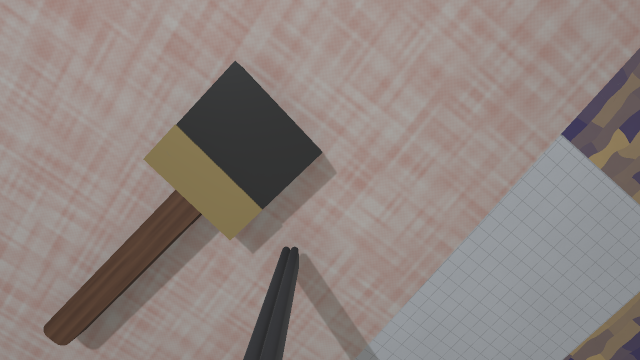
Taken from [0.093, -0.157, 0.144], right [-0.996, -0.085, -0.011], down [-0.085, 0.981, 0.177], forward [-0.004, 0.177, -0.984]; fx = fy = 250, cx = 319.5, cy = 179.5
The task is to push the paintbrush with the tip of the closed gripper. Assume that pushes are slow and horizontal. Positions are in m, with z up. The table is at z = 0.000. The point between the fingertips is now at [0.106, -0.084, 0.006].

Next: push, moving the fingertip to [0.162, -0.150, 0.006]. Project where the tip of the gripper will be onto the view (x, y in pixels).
[196, 138]

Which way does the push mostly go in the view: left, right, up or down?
up

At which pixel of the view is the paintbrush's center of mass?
[192, 199]

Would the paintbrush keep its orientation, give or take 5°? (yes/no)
no
